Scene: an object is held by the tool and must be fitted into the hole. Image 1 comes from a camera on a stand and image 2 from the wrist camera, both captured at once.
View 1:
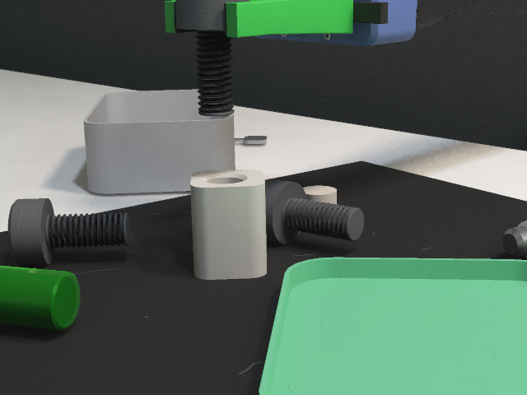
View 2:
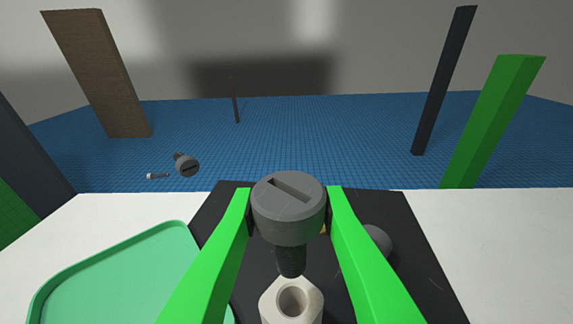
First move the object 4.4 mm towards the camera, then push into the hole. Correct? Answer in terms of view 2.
Yes. It's already straight, so go ahead.
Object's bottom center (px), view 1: (216, 113)
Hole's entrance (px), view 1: (224, 178)
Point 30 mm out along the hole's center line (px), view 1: (222, 124)
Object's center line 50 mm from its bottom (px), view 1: (213, 18)
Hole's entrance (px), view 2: (292, 299)
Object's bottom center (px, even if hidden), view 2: (291, 264)
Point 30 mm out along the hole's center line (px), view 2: (291, 276)
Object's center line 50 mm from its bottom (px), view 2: (288, 210)
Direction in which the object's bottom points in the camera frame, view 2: [0.04, 0.85, 0.53]
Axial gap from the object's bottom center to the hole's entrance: 36.7 mm
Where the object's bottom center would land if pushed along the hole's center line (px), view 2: (292, 293)
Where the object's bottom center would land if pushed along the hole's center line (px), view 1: (218, 179)

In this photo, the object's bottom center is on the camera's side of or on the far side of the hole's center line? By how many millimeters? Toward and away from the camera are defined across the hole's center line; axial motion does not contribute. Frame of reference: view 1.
Camera's side, 3.0 mm

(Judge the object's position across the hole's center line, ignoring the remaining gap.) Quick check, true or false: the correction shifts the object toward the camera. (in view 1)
False
